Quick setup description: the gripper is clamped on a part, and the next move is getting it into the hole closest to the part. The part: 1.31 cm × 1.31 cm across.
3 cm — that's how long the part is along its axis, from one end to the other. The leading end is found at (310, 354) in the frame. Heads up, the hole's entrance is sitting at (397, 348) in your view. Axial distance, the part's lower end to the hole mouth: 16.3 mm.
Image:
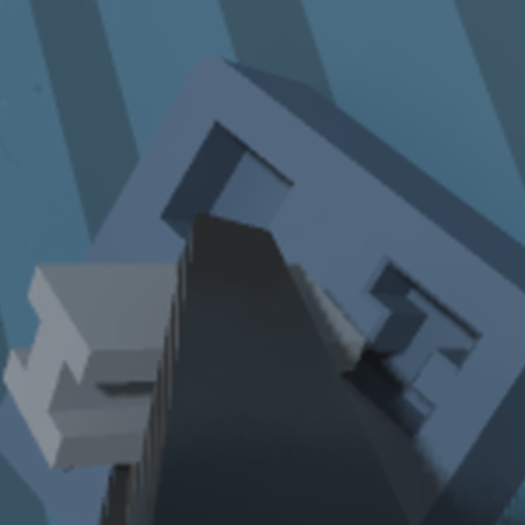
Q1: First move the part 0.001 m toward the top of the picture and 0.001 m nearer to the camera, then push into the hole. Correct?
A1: No. Swing the part's tail end 4° toward the top of the picture and 21° nearer to the camera, pivoting on its leading end. Then make that move, and guide it straight in.
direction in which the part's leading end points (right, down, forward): [0.85, 0.05, 0.52]
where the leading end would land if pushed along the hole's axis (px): (391, 357)
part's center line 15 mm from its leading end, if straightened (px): (222, 351)
